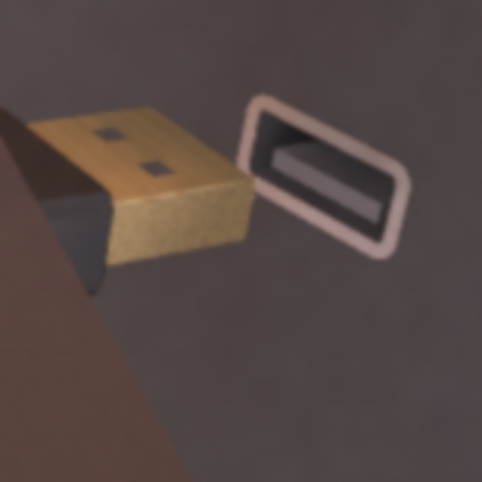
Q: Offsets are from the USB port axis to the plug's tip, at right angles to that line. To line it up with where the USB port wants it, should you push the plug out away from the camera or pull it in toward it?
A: Pull in

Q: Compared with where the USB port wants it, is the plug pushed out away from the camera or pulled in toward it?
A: Pushed out

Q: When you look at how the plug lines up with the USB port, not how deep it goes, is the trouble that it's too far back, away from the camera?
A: Yes

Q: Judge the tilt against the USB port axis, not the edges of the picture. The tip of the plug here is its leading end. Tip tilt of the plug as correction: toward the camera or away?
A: As correction, the tip should be tilted 7° away from the camera.

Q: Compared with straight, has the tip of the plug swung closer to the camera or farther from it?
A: closer

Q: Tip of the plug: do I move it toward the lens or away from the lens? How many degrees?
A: Away from the lens, 7°

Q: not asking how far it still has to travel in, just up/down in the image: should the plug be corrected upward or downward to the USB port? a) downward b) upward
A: a

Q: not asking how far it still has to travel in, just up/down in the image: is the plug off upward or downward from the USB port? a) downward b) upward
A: b
